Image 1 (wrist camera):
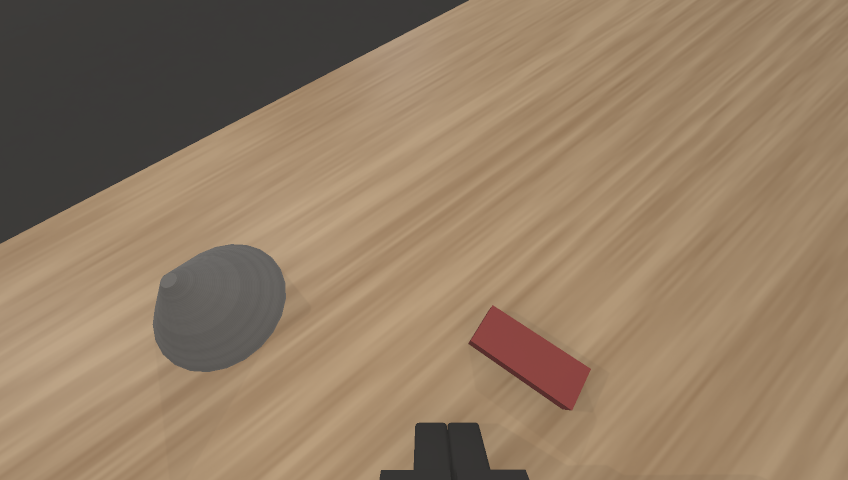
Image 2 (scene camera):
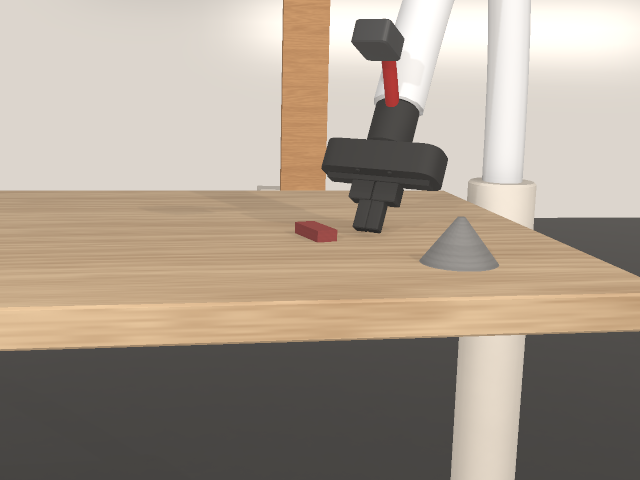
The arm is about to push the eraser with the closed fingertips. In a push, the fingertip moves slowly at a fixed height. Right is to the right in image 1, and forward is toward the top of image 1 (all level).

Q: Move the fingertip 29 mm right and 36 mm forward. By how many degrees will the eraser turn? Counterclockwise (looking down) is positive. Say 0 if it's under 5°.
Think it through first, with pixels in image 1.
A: The push goes from (446, 433) to (504, 347).
In image 1, it goes mostly up.
The center of mass is at (526, 355).
The push's line passes left of the center of mass.
Pushing up, left of the center of mass, turns it clockwise.
Answer: -26

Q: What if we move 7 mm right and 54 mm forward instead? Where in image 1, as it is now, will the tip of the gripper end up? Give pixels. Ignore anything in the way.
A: (457, 310)
